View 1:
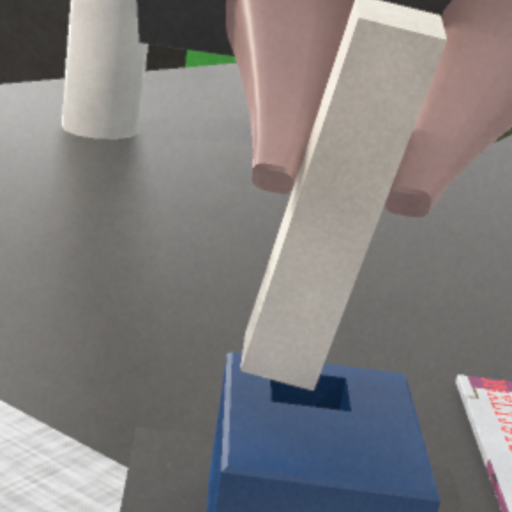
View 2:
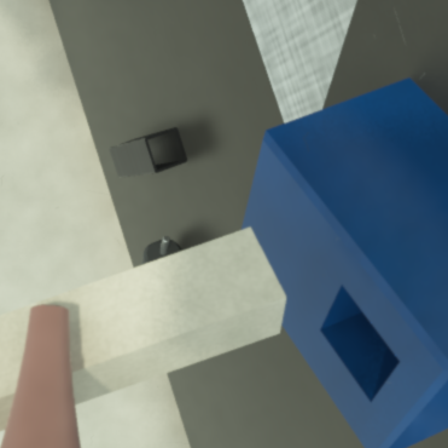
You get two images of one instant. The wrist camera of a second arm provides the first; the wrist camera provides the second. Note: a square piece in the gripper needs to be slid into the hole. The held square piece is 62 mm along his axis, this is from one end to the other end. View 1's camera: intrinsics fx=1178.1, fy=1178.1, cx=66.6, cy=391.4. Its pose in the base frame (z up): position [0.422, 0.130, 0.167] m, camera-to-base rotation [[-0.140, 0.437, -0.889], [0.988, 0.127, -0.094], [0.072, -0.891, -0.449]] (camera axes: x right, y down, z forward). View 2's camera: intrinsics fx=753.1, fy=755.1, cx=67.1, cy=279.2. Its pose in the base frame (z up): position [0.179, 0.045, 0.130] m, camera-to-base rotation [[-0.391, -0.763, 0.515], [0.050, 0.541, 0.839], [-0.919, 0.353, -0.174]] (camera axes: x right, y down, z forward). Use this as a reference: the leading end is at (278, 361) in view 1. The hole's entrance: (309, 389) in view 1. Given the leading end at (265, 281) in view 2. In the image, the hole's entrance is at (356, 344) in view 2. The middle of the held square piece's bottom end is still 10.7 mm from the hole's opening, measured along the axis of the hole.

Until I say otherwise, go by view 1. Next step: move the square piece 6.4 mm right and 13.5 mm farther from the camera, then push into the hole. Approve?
Not yet. Swing the square piece's back end 9° left and 6° farther from the camera, pivoting on its leading end. Then make that move, and slide it straight in.

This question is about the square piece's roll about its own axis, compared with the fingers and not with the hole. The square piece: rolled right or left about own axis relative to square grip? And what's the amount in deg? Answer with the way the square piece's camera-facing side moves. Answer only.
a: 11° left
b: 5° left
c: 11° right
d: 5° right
c
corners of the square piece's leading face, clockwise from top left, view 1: (245, 334), (314, 352), (313, 390), (240, 370)
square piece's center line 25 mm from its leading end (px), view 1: (322, 238)
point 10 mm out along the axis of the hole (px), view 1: (318, 341)
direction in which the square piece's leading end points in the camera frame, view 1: [-0.19, 0.81, 0.56]
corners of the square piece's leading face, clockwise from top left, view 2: (250, 226), (286, 297), (279, 333), (247, 267)
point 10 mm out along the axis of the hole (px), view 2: (302, 367)
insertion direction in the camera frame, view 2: [0.92, -0.35, 0.17]
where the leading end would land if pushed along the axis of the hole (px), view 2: (323, 257)
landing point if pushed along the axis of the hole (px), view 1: (269, 414)
